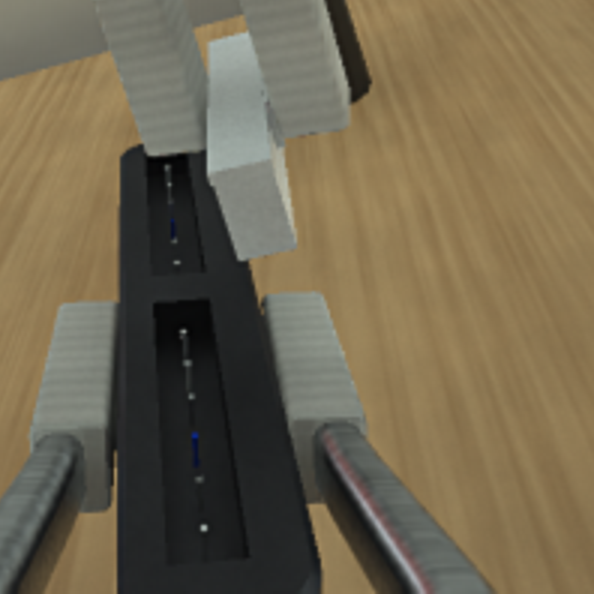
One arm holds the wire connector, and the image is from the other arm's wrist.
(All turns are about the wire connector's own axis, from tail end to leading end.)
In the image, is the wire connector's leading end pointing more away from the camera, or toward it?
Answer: away
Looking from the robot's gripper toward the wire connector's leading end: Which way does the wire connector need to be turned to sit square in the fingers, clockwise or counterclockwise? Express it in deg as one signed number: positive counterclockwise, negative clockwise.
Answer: -9
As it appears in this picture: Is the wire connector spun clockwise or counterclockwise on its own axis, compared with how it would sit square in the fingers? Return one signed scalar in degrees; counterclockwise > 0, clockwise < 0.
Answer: 9
